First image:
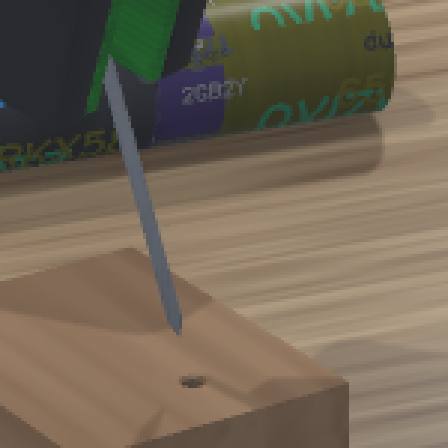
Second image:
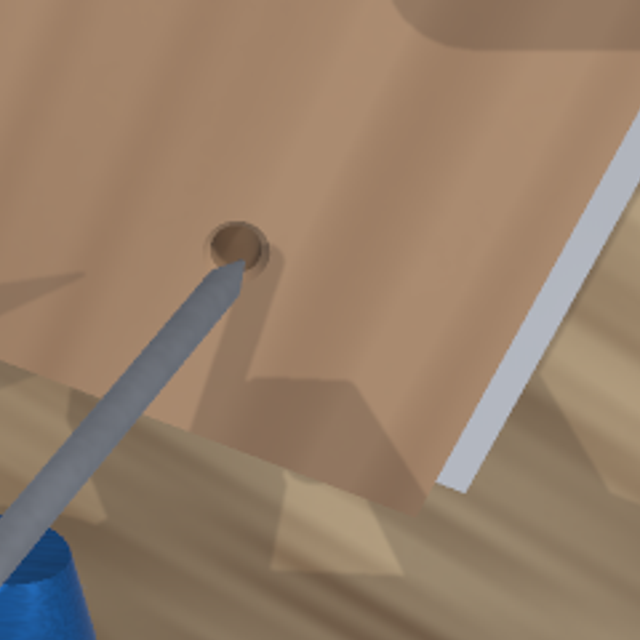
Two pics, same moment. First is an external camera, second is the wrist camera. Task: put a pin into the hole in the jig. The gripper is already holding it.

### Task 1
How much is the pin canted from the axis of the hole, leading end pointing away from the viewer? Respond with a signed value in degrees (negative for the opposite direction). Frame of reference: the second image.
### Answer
0
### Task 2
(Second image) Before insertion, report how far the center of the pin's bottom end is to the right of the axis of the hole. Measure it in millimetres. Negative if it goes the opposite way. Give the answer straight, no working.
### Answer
0
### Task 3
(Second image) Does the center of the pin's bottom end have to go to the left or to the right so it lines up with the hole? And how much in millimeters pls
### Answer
0 mm
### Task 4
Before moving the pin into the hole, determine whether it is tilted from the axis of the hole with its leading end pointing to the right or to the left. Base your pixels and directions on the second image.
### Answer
right
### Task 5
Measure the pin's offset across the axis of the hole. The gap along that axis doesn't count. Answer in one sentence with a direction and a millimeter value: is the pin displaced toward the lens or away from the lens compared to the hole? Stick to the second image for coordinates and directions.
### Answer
It is displaced 2 mm toward the lens.
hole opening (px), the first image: [192, 381]
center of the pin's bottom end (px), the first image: [179, 335]
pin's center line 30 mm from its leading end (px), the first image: [129, 147]
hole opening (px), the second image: [236, 252]
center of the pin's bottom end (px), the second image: [242, 261]
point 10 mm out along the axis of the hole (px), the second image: [240, 339]
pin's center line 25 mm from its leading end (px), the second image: [36, 508]
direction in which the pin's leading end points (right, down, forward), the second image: [0.37, -0.56, 0.75]
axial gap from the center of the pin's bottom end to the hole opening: 5 mm
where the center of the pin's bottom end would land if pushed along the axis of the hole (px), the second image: [240, 217]
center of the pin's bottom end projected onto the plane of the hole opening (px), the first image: [179, 377]
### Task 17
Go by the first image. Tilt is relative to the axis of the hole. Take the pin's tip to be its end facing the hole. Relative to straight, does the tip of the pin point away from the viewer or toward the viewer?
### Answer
away
